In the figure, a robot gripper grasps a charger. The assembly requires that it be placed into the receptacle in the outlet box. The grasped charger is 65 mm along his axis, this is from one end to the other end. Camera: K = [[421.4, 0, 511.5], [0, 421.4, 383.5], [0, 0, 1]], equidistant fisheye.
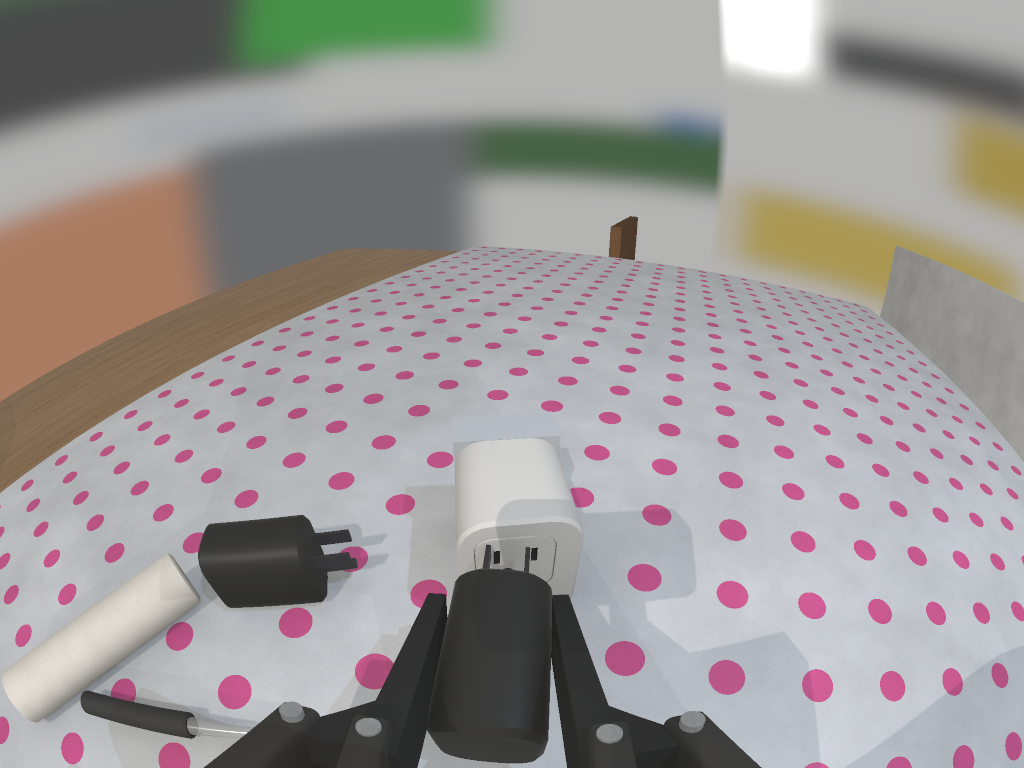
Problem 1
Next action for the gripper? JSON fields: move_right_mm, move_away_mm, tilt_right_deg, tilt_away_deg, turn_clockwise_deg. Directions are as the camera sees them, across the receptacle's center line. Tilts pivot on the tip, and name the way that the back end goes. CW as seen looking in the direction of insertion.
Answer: {"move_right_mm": 2.2, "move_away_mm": 4.9, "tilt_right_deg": 11, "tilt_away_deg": 1, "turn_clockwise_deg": 0}
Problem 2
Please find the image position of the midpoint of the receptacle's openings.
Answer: x=515, y=565
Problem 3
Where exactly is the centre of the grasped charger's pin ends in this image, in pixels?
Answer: x=508, y=560
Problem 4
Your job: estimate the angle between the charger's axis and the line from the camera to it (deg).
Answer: 52°
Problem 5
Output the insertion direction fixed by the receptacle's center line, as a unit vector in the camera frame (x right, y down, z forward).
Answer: [-0.11, -0.47, 0.88]
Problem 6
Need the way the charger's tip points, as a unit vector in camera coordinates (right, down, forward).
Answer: [0.08, -0.47, 0.88]
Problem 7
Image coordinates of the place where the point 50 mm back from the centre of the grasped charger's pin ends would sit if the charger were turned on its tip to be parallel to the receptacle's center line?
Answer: x=529, y=699
